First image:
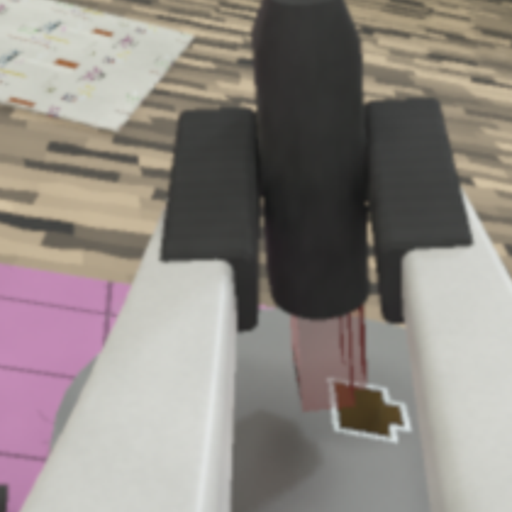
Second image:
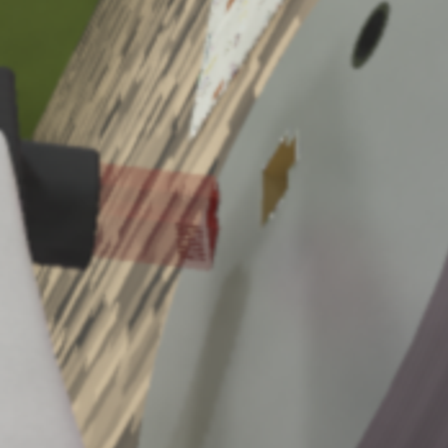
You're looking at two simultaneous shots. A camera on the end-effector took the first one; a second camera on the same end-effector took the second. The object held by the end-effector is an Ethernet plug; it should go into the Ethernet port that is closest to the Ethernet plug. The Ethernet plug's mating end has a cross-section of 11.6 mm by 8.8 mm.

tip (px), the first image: [322, 382]
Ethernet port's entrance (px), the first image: [361, 408]
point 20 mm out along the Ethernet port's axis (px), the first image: [397, 275]
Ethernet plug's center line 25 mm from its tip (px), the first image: [314, 212]
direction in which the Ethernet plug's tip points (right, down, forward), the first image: [0.05, 0.94, 0.34]
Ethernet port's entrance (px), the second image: [274, 179]
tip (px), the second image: [212, 223]
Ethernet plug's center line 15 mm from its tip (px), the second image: [94, 208]
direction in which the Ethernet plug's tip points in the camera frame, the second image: [0.99, 0.11, -0.06]
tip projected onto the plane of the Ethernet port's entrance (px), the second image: [249, 238]
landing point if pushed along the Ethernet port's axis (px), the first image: [313, 417]

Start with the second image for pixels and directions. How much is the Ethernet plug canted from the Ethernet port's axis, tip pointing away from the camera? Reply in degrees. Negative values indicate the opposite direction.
-4

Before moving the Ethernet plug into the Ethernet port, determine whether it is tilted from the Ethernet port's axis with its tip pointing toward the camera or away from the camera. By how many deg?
4° toward

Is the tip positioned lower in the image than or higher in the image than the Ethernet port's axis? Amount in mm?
8.3 mm lower

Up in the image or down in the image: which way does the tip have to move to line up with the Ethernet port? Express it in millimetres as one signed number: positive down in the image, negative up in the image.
-8.3
